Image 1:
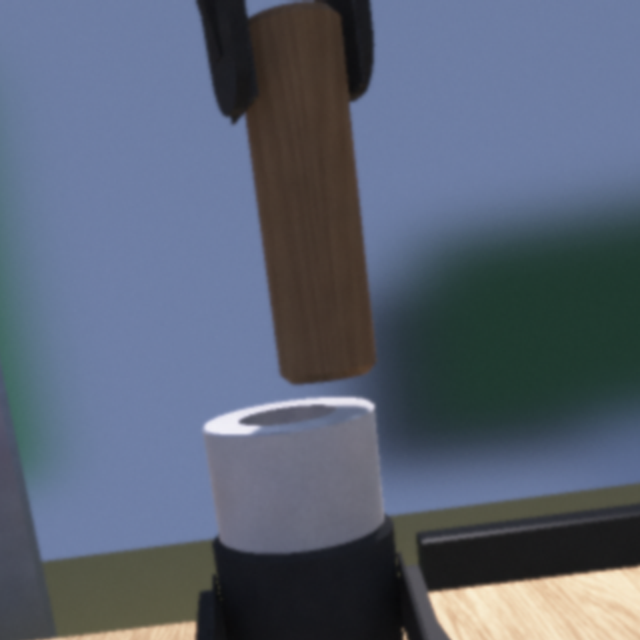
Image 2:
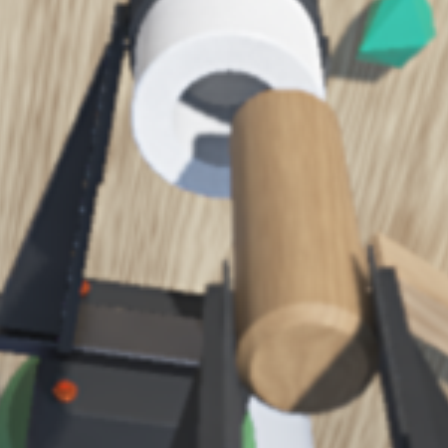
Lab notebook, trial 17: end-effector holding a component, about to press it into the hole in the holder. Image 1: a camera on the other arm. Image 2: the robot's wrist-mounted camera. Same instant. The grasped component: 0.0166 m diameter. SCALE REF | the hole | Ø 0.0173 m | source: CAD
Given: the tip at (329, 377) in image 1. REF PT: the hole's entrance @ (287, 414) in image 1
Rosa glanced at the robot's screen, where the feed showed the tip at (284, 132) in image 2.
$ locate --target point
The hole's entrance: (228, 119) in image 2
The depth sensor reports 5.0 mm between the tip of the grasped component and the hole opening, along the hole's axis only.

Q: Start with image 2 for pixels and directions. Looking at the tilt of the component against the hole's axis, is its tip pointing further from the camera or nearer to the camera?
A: further

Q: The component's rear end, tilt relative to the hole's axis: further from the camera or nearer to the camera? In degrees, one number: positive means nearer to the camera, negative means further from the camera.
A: 2.6
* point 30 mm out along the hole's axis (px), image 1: (264, 231)
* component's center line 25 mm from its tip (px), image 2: (293, 223)
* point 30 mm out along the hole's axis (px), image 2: (232, 235)
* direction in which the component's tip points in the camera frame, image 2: [0.00, -0.57, 0.82]
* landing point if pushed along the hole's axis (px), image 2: (282, 115)
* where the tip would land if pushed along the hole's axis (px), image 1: (332, 406)

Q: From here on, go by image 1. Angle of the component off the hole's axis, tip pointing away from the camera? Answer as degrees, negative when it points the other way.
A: -2.5
